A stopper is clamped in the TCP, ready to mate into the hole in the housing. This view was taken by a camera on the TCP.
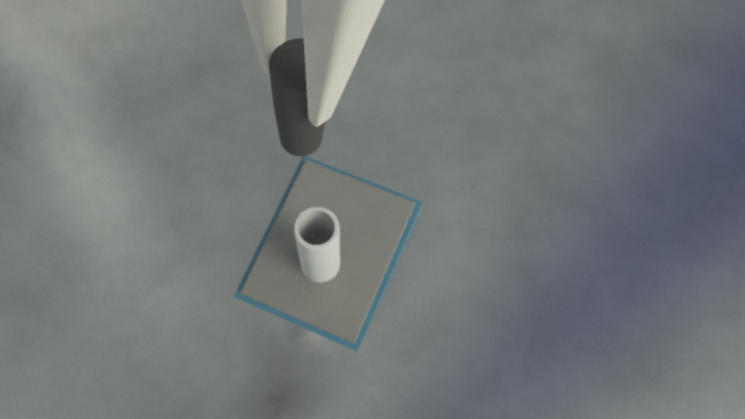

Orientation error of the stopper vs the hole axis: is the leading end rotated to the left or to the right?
left
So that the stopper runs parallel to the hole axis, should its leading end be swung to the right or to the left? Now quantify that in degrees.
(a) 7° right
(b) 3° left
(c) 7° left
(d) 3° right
d
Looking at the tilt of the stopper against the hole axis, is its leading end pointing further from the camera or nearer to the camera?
nearer
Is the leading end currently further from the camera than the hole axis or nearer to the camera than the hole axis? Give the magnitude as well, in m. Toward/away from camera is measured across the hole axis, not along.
nearer, 0.0037 m
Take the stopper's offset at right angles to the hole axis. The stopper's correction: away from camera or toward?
Away from the camera.
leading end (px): [300, 137]
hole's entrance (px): [316, 227]
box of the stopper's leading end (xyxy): [279, 119, 322, 156]
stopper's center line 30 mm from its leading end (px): [300, 71]
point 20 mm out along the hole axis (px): [314, 208]
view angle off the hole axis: 19°
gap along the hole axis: 0.0831 m
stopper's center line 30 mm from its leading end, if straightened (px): [293, 77]
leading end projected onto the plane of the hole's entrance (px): [313, 237]
